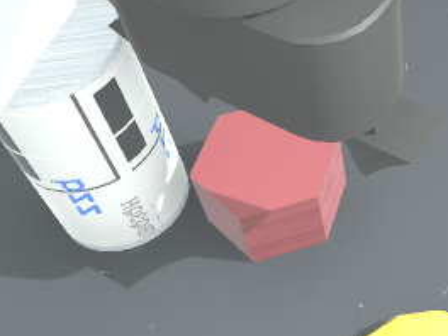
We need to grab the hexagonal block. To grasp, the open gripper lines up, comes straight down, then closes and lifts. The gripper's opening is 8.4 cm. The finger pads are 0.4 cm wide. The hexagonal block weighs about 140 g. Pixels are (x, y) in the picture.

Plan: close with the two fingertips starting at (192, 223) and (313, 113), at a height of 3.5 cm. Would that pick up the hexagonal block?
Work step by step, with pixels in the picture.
Way in: clear.
The fingers overlap it by 0.8 cm from their tips.
Width at the pads: 6.5 cm
Once gripped, the pads press on it head-on.
Weight: about 140 g
Center of mass: (272, 178), 0.4 cm horizontally from the middle of where it's gripped
The pads can hold that.
Answer: Yes.
